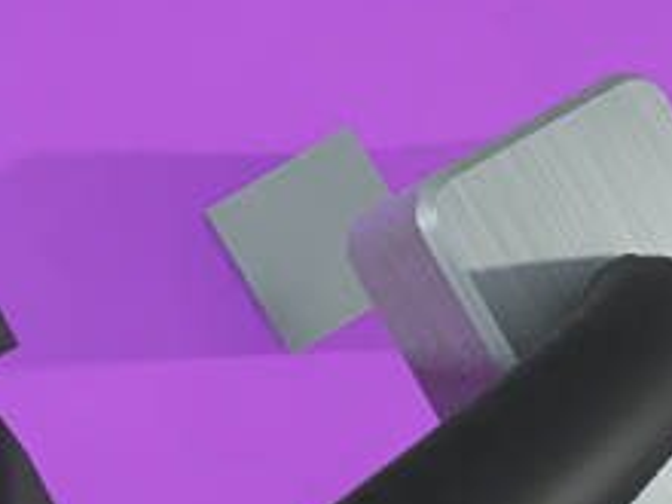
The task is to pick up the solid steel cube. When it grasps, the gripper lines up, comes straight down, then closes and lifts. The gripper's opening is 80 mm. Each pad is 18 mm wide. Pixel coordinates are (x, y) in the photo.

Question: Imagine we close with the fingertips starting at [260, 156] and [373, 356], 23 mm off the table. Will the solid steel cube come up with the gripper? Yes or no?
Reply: Yes
